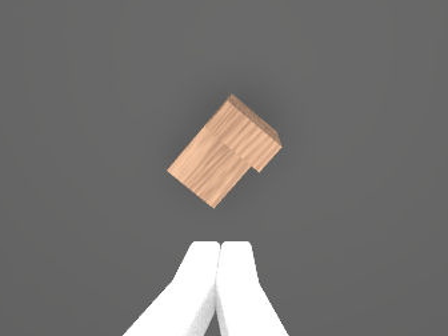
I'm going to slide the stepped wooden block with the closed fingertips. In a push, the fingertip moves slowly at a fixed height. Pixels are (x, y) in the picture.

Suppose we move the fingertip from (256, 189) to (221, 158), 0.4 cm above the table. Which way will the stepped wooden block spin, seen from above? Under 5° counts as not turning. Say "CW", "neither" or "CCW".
CW
